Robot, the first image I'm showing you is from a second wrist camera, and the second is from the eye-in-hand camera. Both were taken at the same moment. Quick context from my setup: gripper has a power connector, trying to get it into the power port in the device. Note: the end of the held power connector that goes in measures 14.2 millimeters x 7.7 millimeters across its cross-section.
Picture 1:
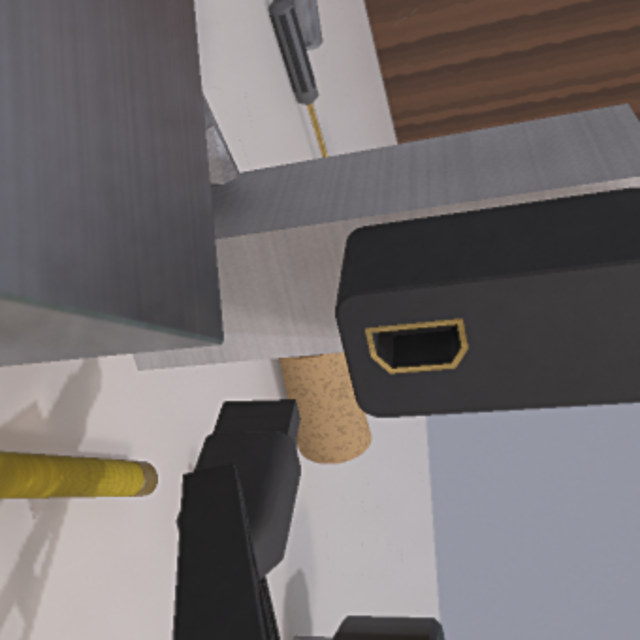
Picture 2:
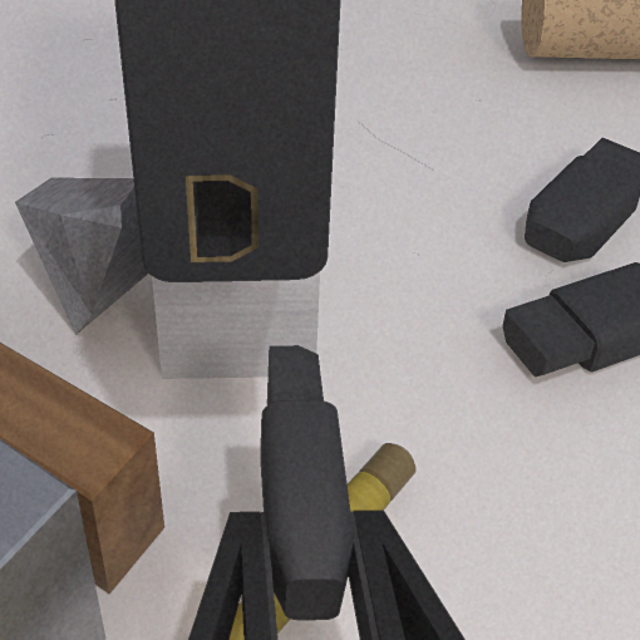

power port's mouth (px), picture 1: [417, 347]
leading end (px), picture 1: [263, 415]
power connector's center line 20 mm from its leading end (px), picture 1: [243, 488]
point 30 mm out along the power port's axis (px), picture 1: [417, 458]
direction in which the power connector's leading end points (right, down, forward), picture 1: [0.32, -0.45, 0.83]
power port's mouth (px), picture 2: [223, 219]
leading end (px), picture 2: [292, 373]
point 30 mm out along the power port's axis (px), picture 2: [225, 384]
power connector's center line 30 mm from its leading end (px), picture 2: [308, 547]
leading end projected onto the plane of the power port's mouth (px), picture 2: [290, 357]
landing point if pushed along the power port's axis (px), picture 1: [266, 405]

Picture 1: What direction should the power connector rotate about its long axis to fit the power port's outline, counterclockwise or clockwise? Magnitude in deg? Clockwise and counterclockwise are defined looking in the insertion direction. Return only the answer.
counterclockwise, 1°

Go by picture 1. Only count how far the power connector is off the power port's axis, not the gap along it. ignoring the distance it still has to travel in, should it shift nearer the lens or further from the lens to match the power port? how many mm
nearer the lens, 19 mm

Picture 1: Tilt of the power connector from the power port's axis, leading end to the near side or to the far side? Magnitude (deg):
near side, 1°

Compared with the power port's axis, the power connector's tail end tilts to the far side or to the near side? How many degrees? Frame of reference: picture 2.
far side, 2°

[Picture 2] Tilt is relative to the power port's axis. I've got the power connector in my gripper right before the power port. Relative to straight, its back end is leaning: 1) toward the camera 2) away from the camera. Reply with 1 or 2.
2
